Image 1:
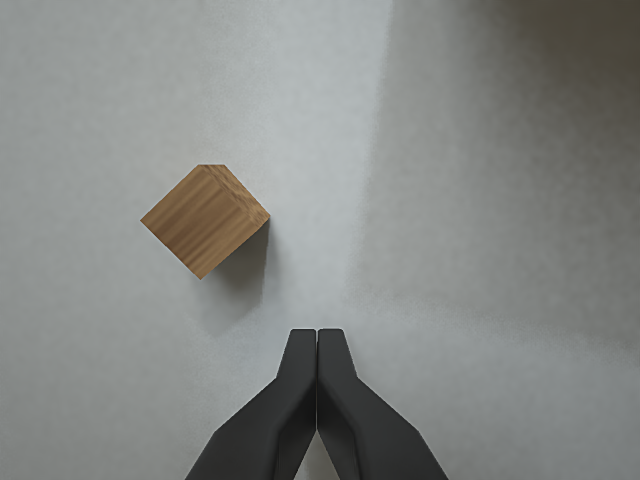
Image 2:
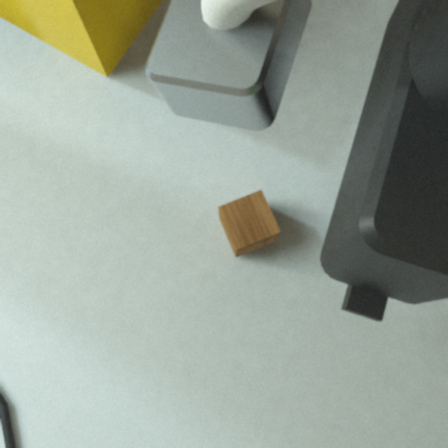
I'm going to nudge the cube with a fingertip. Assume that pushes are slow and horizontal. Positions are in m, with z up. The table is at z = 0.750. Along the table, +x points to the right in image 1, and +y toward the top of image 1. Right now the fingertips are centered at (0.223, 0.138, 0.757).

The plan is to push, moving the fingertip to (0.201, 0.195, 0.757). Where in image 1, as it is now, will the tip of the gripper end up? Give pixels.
(244, 188)

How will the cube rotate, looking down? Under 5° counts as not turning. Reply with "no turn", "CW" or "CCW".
CCW

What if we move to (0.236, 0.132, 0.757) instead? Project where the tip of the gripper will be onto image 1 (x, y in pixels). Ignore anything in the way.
(353, 368)

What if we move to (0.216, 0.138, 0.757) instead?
(298, 354)

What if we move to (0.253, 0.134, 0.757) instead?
(401, 362)
